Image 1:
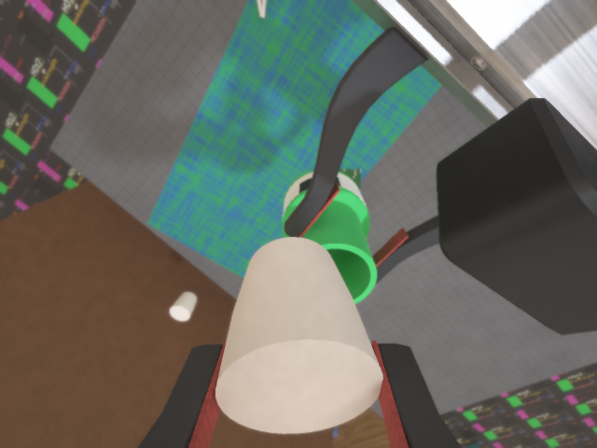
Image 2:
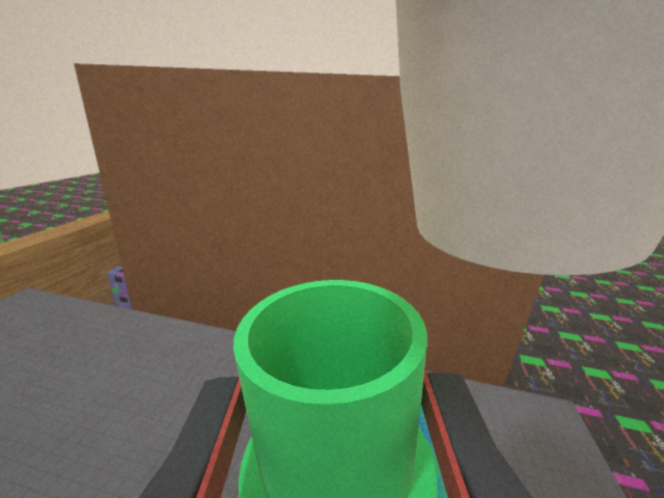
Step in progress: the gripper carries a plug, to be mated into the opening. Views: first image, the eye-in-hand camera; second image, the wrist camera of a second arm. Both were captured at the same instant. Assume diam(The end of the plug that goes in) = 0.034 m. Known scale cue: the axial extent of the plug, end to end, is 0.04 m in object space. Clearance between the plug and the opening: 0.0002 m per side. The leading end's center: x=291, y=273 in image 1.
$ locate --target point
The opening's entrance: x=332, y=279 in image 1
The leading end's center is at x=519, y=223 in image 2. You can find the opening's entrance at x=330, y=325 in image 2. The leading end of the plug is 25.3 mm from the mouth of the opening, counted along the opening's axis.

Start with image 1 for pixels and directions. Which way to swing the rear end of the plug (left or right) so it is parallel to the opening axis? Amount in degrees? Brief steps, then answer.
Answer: Leading end at x=291, y=273
30 mm back along its center line: x=297, y=353
If it were straight, that would be at x=287, y=354
The difference has a component of 9.9 px right
At about 4.07 px/mm, that's 9.9 / 4.07 = 2.4 mm
Its rear end leans asin(2.4 / 30) = 5° that way, so its leading end points left
Final answer: left, 5 degrees
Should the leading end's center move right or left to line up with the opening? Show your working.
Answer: Leading end at x=291, y=273, opening at x=332, y=279
Gap along the axis ≈ 25.3 mm
Pushed straight in, it lands at x=293, y=232
Its miss has a component of 36.6 px left
Scale that way ≈ 2.31 px/mm
Offset = 36.6 / 2.31 = 15.8 mm
Final answer: right
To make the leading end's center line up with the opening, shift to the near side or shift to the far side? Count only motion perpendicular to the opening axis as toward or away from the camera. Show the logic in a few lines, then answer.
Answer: Image 1: leading end at x=291, y=273, opening at x=332, y=279
Image 2: leading end at x=519, y=223, opening at x=330, y=325
Let g be the gap along the axis, d the offset away from image 1's camera, and s the offset to the right in image 1
s ≈ -15.8 mm
In image 1 it looks -3.5 mm out along the axis: 0.68 g + 0.73 d + 0.06 s = -3.5
In image 2 it looks 28.6 mm across the axis (right is positive): -0.59 d - 0.81 s = 28.6
Solving: g = 25.0 mm, d = -26.8 mm
Final answer: far side
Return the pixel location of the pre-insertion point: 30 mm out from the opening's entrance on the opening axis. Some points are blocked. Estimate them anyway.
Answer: x=340, y=334
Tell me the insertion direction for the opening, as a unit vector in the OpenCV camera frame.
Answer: [0.01, -0.53, 0.85]
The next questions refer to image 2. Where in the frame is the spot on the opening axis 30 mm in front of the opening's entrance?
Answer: x=322, y=184
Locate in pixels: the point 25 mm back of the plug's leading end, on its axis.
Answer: x=555, y=16
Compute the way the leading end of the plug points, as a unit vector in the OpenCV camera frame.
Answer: [0.10, 0.89, 0.45]
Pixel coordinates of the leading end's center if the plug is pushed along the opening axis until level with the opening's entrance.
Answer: x=490, y=357
